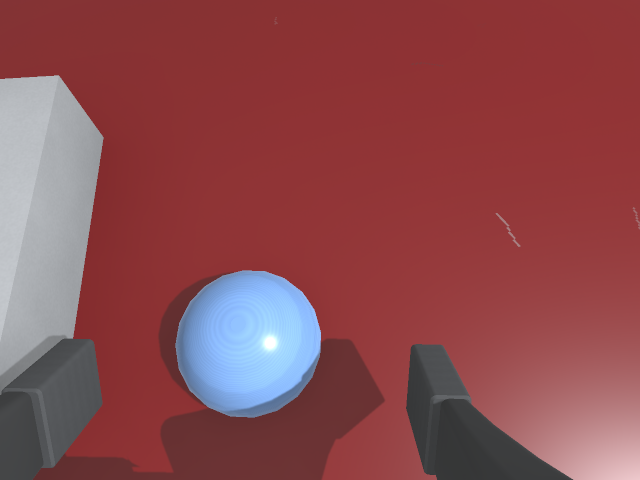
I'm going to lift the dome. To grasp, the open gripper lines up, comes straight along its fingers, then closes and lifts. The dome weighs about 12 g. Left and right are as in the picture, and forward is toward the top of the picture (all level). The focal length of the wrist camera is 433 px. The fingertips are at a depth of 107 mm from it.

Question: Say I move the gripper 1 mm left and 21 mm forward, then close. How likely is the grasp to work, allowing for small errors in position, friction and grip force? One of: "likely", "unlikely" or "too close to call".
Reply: too close to call

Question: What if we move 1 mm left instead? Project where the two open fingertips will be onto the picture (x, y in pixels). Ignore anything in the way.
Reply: (93, 372) and (401, 377)

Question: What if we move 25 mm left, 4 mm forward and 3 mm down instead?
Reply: (8, 359) and (306, 364)

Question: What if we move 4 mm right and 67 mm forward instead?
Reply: (157, 149) and (402, 152)

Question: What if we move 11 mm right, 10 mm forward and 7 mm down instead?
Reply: (159, 339) and (441, 344)
